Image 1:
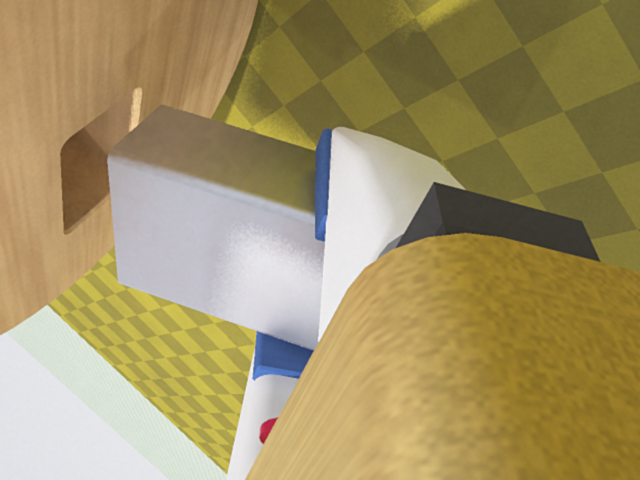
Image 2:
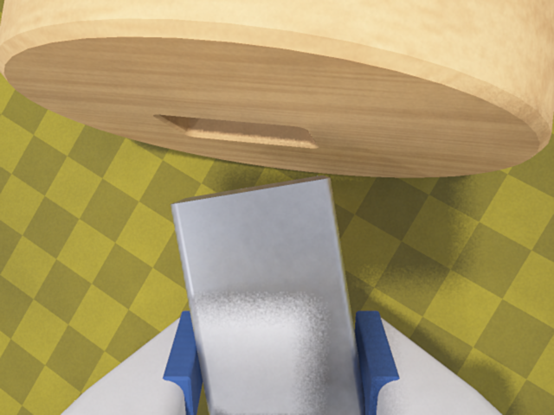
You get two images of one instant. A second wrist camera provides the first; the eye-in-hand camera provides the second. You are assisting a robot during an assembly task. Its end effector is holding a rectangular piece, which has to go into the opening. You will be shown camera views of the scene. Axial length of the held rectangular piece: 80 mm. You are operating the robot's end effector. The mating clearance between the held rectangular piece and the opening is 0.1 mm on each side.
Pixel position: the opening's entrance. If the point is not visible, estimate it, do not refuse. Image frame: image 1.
(101, 165)

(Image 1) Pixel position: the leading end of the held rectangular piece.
(141, 196)

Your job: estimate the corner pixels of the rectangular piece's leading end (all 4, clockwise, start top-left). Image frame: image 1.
(106, 152), (165, 100), (166, 228), (118, 287)

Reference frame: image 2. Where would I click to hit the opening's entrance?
(239, 132)

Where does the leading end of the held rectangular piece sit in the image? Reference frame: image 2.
(252, 188)

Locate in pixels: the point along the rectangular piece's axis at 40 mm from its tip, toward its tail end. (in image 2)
(281, 361)

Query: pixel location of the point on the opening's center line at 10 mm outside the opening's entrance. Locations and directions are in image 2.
(233, 174)

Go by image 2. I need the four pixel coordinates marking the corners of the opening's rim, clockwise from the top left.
(153, 114), (302, 127), (317, 148), (189, 136)

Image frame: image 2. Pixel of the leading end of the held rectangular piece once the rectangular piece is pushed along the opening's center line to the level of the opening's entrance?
(260, 131)

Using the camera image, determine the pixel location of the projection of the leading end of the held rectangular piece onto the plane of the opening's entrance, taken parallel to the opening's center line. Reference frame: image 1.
(90, 158)

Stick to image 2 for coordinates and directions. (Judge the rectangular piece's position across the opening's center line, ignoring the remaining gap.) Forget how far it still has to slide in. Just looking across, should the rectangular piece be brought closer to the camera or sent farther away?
farther away

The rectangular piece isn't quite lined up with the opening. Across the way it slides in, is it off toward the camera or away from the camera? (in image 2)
toward

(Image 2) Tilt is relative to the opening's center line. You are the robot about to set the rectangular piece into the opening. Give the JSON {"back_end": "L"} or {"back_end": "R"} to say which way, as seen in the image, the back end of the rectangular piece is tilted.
{"back_end": "R"}

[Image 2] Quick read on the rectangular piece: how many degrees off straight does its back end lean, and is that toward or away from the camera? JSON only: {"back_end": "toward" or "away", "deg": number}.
{"back_end": "away", "deg": 7}

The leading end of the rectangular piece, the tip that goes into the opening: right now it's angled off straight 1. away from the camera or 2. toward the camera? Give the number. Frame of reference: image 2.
2

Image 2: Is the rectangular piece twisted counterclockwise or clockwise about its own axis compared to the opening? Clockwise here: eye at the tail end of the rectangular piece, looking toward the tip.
clockwise

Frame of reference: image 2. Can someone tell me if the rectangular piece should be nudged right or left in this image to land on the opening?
It should be nudged left.

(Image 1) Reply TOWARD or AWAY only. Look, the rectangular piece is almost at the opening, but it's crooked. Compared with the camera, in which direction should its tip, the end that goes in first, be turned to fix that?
TOWARD

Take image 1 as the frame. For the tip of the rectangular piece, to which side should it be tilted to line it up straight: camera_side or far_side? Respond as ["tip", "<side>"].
["tip", "camera_side"]

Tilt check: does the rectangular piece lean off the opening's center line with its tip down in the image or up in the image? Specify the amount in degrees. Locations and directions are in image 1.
down, 18 degrees
